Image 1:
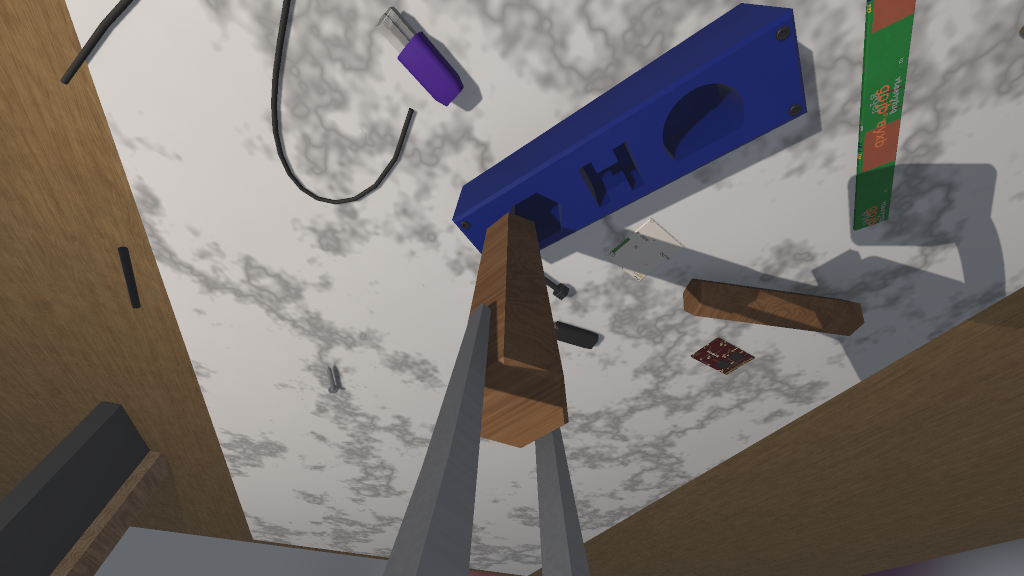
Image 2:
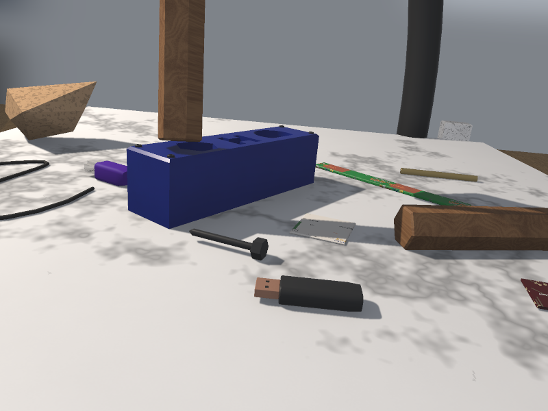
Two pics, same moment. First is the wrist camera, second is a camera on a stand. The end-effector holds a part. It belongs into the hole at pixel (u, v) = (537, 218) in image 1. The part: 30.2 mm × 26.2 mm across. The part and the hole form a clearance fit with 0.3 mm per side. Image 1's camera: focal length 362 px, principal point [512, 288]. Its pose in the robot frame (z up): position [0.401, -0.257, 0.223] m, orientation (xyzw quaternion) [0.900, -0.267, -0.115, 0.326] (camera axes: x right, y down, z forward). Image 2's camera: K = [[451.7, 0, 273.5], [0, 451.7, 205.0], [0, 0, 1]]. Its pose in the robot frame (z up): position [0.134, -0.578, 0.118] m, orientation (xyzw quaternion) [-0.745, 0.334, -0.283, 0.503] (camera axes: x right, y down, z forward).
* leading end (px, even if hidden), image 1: [512, 238]
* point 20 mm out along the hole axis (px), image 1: [537, 238]
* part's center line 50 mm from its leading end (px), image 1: [512, 275]
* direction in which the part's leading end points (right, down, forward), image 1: [0.00, -0.45, 0.89]
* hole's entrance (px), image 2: [197, 146]
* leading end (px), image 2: [179, 140]
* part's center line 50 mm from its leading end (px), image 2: [181, 65]
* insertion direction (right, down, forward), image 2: [-0.08, 0.94, 0.33]
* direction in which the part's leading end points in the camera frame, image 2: [-0.04, 0.99, 0.10]
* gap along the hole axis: 6 mm
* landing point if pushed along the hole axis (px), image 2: [179, 148]
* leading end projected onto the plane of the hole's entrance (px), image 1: [512, 232]
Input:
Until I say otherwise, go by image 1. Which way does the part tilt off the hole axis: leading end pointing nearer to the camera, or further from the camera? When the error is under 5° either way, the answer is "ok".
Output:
further
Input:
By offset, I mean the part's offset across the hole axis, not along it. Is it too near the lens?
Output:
No
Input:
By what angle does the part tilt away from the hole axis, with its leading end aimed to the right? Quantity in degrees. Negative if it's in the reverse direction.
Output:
-2
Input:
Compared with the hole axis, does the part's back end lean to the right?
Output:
yes
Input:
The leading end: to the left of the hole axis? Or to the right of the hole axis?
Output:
left
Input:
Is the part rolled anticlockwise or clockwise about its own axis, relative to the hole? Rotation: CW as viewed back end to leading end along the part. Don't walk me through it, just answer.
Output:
anticlockwise
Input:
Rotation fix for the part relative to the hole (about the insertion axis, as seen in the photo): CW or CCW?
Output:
CW
